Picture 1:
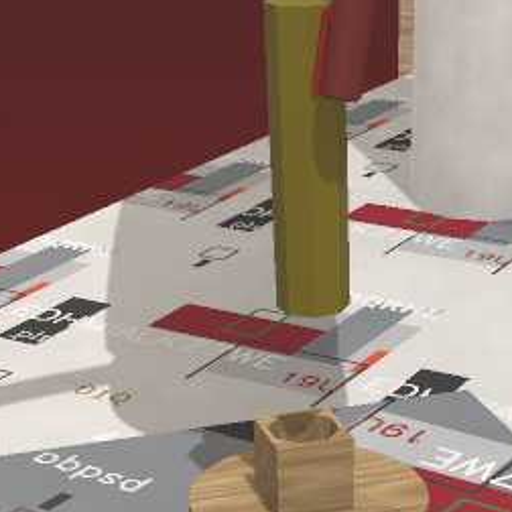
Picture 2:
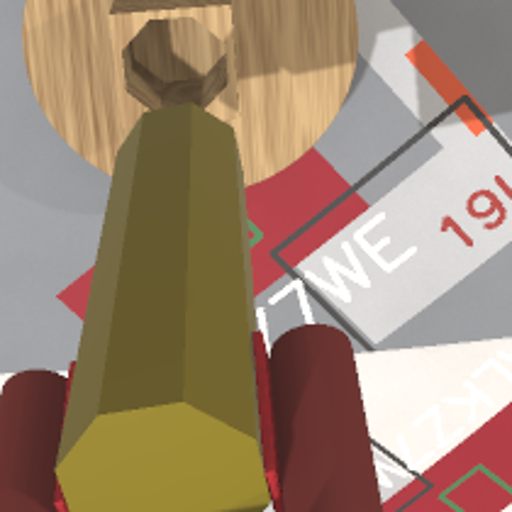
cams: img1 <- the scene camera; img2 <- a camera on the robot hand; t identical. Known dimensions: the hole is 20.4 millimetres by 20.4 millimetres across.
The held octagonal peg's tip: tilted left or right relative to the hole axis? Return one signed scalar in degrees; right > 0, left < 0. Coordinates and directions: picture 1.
1
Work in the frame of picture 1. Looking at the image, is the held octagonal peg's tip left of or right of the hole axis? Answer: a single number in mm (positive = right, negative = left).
3.3
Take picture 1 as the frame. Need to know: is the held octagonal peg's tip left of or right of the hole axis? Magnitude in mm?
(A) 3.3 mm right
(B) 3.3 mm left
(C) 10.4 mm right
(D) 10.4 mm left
A
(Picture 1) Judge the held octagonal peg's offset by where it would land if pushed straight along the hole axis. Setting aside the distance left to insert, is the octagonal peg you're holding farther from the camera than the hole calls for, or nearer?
Farther
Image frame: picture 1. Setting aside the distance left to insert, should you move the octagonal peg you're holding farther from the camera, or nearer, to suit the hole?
Nearer
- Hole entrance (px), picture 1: (303,427)
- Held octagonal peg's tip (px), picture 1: (313,305)
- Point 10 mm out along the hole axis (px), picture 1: (303,397)
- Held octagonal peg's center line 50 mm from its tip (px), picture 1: (307,131)
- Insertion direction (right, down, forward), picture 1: [0.00, 0.87, 0.50]
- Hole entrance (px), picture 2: (175,67)
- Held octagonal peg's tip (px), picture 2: (180,161)
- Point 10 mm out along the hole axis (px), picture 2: (173,84)
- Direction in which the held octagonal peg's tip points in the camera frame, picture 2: [0.02, -0.28, 0.96]
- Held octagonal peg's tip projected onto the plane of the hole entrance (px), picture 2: (186,86)
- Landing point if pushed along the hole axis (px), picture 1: (314,423)
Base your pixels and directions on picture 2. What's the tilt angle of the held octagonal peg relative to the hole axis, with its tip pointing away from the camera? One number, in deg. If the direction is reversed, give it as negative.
1
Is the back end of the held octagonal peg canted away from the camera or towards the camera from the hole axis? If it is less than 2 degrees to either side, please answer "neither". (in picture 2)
neither
